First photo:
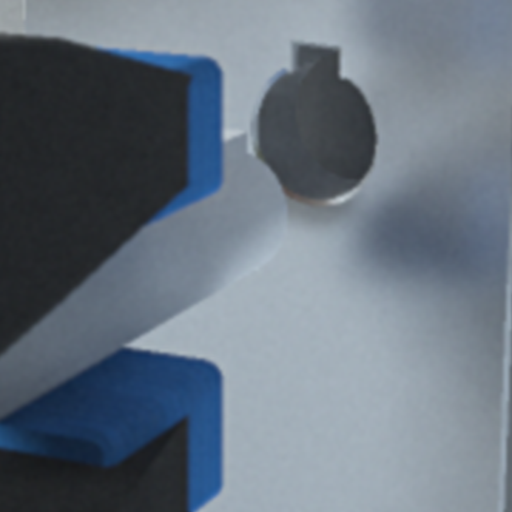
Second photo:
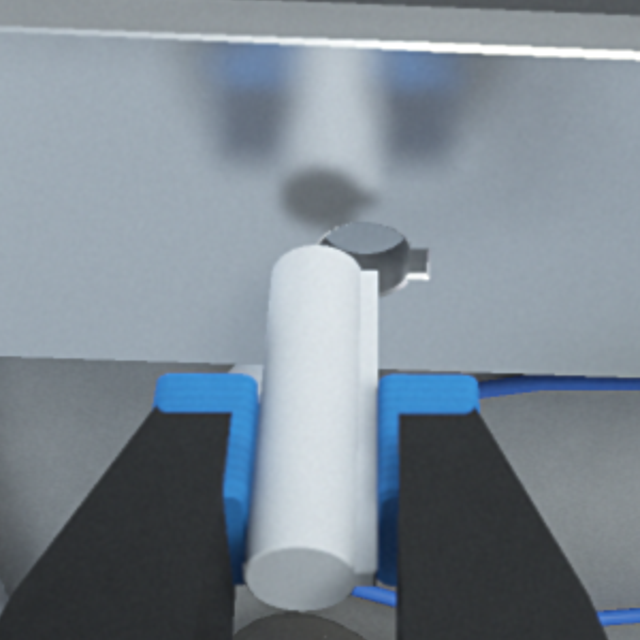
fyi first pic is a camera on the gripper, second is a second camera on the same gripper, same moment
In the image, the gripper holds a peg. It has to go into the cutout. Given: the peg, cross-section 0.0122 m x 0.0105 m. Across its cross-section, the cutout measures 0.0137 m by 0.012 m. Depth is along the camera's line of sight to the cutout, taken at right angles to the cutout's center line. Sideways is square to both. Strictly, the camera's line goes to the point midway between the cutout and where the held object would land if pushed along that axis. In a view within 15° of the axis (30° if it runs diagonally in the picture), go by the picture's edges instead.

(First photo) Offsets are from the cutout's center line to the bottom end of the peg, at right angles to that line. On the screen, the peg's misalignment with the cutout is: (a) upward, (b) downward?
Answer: (b) downward
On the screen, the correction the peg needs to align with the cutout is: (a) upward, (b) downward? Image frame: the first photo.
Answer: (a) upward
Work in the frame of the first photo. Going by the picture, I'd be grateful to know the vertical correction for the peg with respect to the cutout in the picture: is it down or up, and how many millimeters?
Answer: Up, 3 mm
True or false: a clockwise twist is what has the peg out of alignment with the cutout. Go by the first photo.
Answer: False
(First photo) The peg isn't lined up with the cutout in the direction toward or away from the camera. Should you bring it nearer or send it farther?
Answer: Nearer
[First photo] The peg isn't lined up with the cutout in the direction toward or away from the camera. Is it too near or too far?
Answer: Too far
